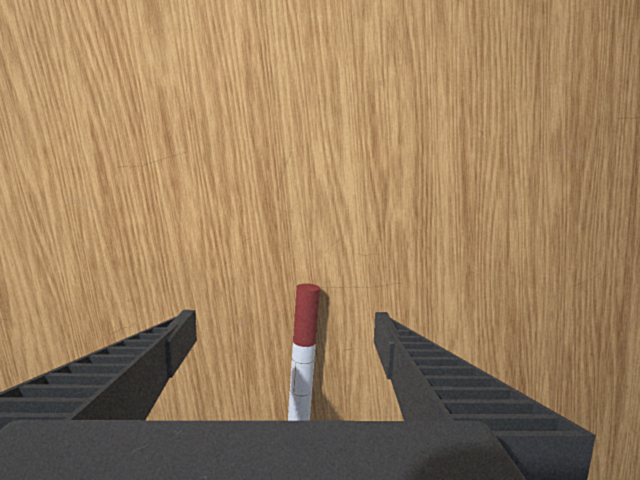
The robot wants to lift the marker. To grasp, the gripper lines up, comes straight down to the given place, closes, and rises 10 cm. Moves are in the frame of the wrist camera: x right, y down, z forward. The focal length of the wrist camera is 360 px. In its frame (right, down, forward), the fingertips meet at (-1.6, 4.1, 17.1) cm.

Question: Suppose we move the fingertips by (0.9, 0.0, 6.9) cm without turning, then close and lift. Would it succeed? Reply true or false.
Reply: false
